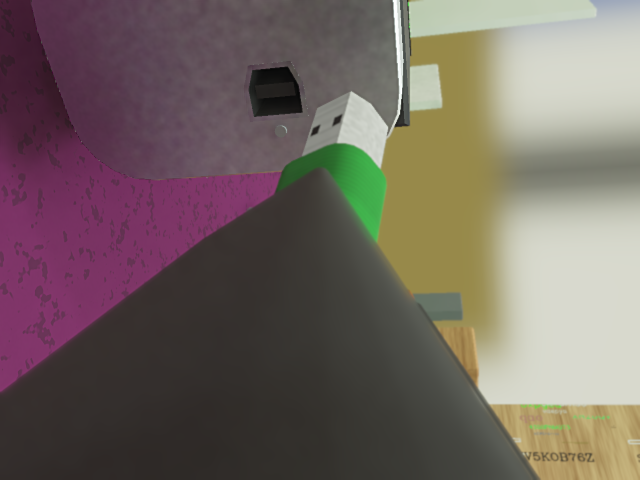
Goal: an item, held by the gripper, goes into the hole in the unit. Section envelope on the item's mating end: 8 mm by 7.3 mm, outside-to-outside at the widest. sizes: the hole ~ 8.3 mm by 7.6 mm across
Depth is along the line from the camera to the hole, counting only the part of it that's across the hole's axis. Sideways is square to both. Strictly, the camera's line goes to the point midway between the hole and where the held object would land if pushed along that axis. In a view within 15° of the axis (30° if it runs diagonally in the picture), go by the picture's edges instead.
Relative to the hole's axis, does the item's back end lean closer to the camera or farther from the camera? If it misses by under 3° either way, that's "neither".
farther
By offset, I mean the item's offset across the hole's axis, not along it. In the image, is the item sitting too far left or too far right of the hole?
Right
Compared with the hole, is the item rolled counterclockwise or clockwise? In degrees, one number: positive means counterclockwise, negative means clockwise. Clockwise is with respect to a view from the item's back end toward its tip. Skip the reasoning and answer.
26
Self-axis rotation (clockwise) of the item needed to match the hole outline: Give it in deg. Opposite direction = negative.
26
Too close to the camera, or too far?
Too close.
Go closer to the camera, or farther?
Farther.
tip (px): (349, 118)
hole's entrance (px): (274, 91)
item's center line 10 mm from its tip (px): (336, 167)
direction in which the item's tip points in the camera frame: [0.19, -0.75, 0.63]
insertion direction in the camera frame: [0.13, -0.52, 0.85]
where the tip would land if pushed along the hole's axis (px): (357, 88)
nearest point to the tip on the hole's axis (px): (254, 121)
